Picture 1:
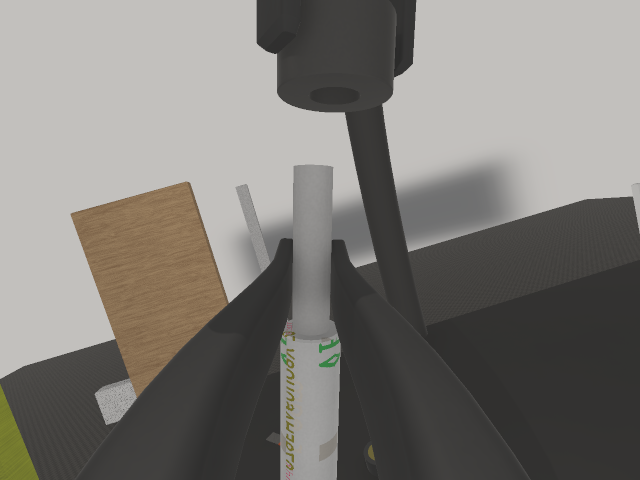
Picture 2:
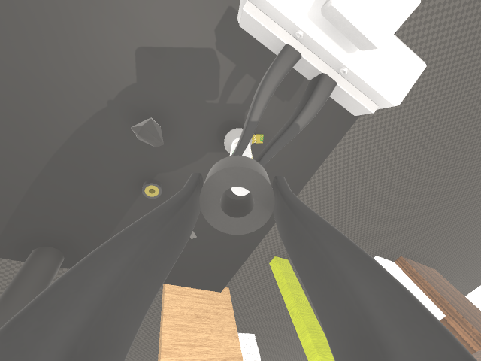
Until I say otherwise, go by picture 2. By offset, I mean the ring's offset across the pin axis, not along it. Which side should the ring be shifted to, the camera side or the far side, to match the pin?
The far side, 7 mm.
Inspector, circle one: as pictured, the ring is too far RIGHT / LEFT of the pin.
Left
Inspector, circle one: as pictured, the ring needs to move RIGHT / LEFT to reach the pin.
Right
